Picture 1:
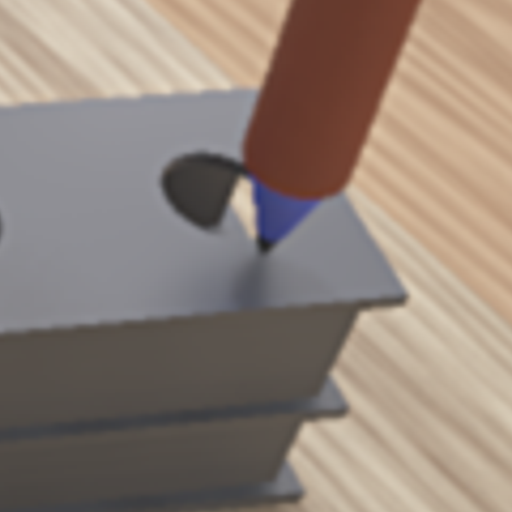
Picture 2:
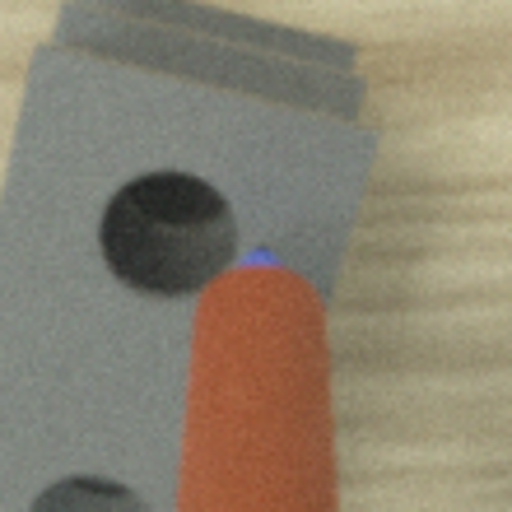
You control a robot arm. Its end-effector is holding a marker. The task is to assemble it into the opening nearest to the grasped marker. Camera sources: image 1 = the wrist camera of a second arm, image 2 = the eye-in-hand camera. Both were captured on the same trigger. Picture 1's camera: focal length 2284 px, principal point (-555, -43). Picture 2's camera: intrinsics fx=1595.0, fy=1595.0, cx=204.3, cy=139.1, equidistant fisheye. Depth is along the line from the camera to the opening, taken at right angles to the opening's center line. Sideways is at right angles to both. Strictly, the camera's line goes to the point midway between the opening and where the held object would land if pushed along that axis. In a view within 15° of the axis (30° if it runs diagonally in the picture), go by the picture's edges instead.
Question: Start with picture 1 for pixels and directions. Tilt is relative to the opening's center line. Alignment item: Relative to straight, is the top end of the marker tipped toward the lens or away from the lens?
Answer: The top end is tipped 3.8° toward the lens.
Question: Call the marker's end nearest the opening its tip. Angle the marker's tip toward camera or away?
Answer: toward
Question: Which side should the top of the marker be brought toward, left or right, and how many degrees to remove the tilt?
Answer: Right, 2.9°
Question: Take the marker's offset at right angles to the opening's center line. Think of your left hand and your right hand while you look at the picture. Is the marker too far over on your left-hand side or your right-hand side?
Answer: It's too far over on the right-hand side.
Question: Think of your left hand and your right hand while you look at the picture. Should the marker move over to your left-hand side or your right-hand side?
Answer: It should move over to the left-hand side.
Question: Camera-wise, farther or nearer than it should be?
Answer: Nearer
